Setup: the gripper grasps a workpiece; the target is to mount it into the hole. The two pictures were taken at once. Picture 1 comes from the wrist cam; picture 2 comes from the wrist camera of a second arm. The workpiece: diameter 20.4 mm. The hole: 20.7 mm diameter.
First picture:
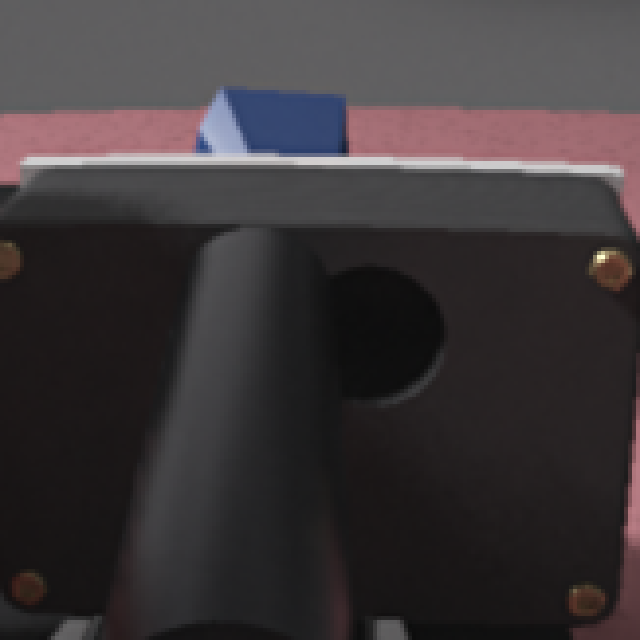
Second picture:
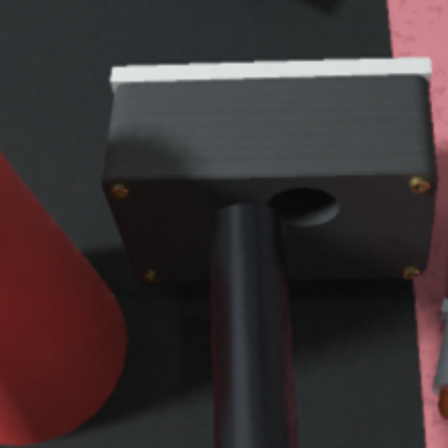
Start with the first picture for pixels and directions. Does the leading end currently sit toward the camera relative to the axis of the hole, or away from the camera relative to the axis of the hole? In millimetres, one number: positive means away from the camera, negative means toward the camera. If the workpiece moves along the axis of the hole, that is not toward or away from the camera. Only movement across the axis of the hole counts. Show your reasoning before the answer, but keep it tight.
The first picture: leading end at [256, 302], hole at [370, 337]
The second picture: leading end at [247, 223], hole at [303, 207]
Let g be the gap along the axis, d the offset away from the first picture's camera, and s the offset to the right in the first picture
s ≈ -16.0 mm
In the first picture it looks -3.6 mm out along the axis: 0.32 g + 0.94 d + 0.11 s = -3.6
In the second picture it looks 4.5 mm out along the axis: 0.85 g + 0.53 d + 0.06 s = 4.5
Solving: g = 9.7 mm, d = -5.3 mm
Answer: -5.3
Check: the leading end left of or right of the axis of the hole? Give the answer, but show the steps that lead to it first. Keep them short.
Leading end at [256, 302], hole at [370, 337]
Gap along the axis ≈ 9.7 mm
Pushed straight in, it lands at [262, 281]
Its miss has a component of 116.6 px left
Scale that way ≈ 7.29 px/mm
Offset = 116.6 / 7.29 = 16.0 mm
Answer: left
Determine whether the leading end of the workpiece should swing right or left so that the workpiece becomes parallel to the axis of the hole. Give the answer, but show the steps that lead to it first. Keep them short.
Leading end at [256, 302]
50 mm back along its center line: [244, 448]
If it were straight, that would be at [212, 447]
The difference has a component of 31.4 px right
At about 9.76 px/mm, that's 31.4 / 9.76 = 3.2 mm
Its rear end leans asin(3.2 / 50) = 4° that way, so its leading end points left
Answer: right
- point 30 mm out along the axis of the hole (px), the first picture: [364, 415]
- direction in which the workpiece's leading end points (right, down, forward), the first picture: [-0.06, -0.48, 0.87]
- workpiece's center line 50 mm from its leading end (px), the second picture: [254, 393]
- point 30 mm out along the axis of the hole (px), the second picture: [302, 301]
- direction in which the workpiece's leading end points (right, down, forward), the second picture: [-0.06, -0.79, 0.61]
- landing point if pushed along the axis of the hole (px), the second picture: [248, 193]
